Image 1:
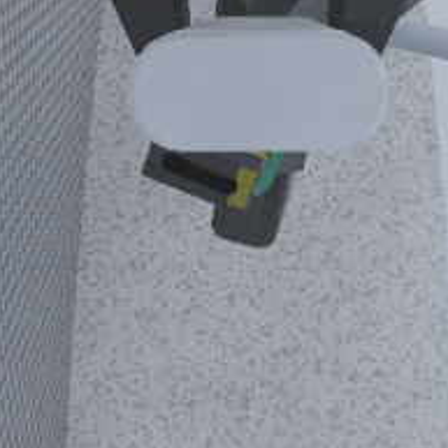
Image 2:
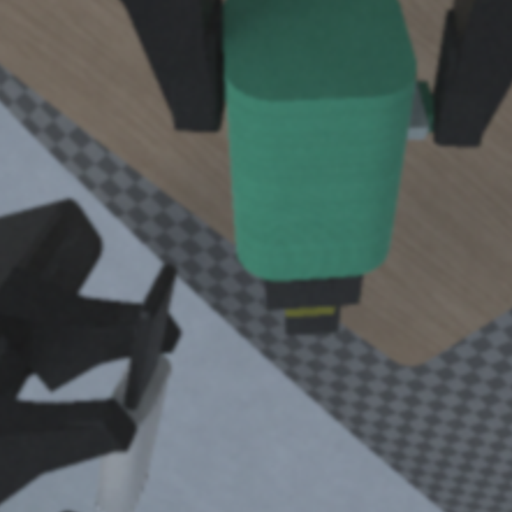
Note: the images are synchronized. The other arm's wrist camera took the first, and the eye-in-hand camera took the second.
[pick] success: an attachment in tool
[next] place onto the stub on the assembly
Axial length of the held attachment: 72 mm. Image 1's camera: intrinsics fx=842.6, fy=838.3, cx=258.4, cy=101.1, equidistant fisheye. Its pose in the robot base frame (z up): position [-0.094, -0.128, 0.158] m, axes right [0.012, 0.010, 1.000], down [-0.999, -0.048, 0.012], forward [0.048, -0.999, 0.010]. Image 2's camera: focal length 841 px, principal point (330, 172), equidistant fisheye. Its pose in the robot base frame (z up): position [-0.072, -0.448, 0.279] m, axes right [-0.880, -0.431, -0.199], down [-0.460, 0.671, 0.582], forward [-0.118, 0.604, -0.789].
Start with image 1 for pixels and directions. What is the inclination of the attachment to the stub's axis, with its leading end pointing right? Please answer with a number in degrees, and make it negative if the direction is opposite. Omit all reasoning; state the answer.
-10.2

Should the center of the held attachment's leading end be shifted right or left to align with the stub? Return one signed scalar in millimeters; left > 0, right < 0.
-13.3

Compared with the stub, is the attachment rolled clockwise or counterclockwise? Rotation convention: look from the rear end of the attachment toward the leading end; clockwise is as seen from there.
counterclockwise

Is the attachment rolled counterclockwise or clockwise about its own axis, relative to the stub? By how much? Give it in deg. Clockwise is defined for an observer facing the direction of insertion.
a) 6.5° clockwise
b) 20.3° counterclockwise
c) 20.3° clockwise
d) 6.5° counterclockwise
b

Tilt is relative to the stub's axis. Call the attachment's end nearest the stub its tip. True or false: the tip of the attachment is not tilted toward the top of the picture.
True

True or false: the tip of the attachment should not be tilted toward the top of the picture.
False

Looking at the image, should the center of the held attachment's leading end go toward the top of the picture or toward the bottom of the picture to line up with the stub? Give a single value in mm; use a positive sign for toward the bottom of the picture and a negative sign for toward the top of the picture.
-30.3

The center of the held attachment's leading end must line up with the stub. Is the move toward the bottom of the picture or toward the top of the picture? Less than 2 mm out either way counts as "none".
up

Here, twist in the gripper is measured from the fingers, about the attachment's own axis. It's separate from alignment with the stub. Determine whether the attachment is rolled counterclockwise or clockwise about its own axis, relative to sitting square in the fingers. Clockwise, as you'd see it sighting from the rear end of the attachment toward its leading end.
counterclockwise

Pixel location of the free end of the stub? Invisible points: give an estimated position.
(258, 38)

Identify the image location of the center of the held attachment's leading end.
(199, 174)

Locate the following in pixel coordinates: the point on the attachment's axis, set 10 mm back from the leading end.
(209, 157)

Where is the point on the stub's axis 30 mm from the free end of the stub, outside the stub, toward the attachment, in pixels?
(258, 32)

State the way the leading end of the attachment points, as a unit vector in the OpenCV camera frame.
[-0.18, 0.31, -0.93]

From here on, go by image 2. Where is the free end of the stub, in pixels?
(158, 287)

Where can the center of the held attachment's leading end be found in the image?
(306, 287)

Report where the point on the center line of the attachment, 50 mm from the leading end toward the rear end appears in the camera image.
(313, 128)

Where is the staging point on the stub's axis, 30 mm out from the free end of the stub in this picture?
(179, 187)

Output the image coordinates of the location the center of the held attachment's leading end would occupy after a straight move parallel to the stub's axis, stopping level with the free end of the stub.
(303, 295)

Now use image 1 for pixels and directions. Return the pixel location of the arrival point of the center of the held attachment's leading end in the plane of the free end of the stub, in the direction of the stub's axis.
(198, 176)

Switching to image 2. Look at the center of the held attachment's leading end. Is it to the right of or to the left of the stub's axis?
right

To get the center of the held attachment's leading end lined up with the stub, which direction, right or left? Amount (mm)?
left, 31.3 mm
